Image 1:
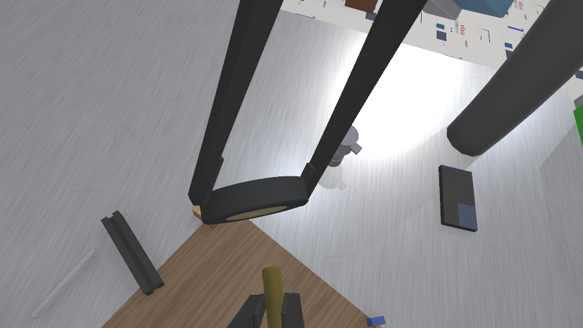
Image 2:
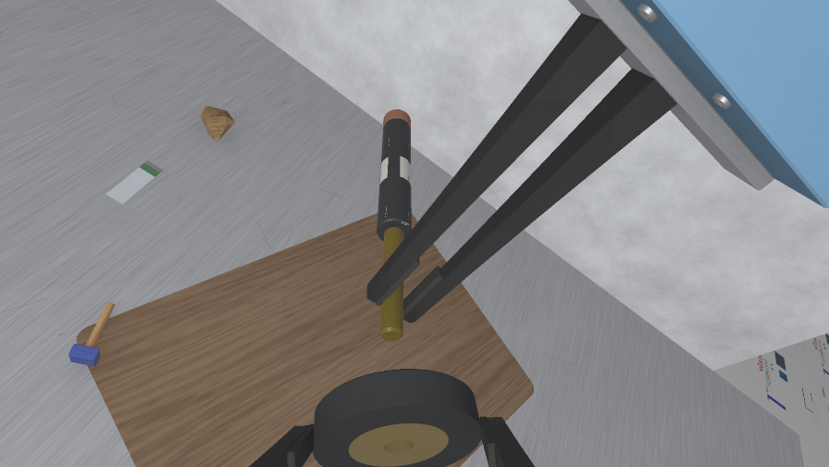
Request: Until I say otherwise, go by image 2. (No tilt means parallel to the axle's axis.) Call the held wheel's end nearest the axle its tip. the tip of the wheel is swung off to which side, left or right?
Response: left
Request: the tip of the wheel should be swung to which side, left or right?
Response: right
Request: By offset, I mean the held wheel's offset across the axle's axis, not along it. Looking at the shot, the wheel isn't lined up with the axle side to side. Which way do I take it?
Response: Left
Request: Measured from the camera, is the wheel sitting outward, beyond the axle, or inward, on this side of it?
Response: Outward
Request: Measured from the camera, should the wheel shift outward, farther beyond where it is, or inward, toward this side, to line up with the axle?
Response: Inward
